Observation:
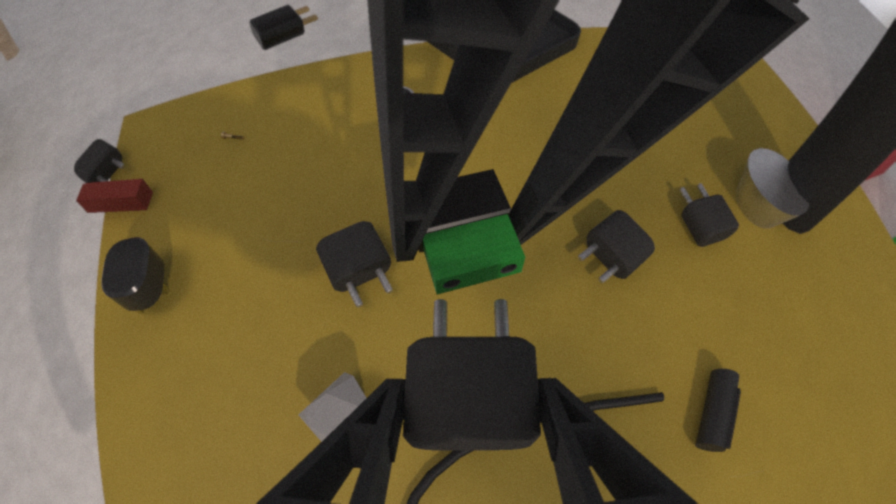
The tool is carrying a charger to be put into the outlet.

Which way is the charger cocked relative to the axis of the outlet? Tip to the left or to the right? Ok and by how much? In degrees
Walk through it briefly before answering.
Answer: Tip at [470, 301]
30 mm back along its center line: [471, 392]
If it were straight, that would be at [500, 389]
The difference has a component of 27.8 px to the left
At about 3.43 px/mm, that's 27.8 / 3.43 = 8.1 mm
Its back end leans asin(8.1 / 30) = 16° that way, so its tip points to the right
So: right, 16°
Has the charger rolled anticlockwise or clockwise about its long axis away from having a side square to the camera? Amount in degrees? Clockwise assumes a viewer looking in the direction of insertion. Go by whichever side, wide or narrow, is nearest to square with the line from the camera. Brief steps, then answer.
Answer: Across its tip, its midline runs from [434, 301] to [507, 301]
Square to the camera, that would run from [434, 301] to [507, 300]
So it's rolled about 1° clockwise
So: clockwise, 1°
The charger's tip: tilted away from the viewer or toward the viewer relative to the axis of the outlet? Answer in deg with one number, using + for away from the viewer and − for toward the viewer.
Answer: 7
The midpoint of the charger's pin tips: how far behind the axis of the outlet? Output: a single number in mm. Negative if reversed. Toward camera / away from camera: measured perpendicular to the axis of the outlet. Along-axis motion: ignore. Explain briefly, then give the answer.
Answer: Tip at [470, 301], outlet at [480, 276]
Gap along the axis ≈ 5.6 mm
Pushed straight in, it lands at [465, 286]
Its miss has a component of 4.4 px away from the viewer
Scale that way ≈ 1.31 px/mm
Offset = 4.4 / 1.31 = 3.4 mm
So: 3.4
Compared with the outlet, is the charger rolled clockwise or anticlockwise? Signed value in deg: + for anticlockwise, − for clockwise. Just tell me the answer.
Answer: 0
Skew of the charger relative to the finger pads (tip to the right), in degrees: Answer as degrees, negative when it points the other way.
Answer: 0
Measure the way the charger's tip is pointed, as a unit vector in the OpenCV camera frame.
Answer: [0.01, -0.82, 0.57]
